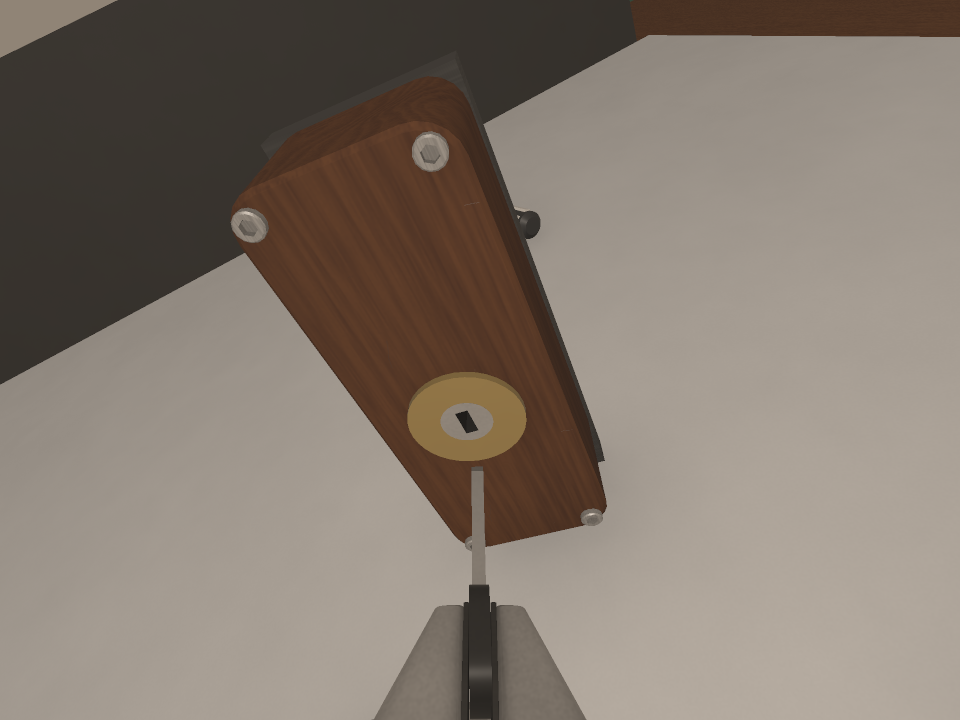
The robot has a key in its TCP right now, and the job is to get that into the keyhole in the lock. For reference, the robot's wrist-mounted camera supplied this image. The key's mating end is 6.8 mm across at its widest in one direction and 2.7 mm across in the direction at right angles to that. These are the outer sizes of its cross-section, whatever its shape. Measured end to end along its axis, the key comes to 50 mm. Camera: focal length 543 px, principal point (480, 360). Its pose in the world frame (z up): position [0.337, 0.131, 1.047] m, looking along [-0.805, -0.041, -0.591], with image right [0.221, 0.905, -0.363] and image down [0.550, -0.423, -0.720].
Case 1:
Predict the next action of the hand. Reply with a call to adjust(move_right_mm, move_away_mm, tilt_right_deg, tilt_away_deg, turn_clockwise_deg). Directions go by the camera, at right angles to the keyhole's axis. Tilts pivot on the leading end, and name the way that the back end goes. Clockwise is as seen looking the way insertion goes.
adjust(-2.5, -6.5, 0, -2, -21)
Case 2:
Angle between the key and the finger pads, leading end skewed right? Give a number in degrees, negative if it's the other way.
-0.9
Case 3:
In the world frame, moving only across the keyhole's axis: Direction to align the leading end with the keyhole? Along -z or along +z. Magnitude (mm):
7.0 mm +z
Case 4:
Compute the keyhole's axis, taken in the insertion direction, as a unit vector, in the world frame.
[-0.97, 0.23, 0.00]
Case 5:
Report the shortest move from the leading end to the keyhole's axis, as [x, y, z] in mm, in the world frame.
[0.0, 0.1, 7.0]
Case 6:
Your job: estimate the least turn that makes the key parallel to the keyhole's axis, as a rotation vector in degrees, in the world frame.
[0, -2, 0]
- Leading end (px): (477, 469)
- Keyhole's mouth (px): (466, 422)
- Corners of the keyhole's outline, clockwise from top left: (454, 413), (467, 410), (478, 430), (466, 433)
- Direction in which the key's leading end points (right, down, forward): [-0.02, -0.66, 0.75]
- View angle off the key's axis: 52.7°
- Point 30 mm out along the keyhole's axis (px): (465, 530)
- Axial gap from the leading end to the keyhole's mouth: 9.2 mm
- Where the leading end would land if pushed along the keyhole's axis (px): (477, 440)
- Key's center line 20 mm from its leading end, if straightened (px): (477, 545)
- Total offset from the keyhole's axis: 7.0 mm
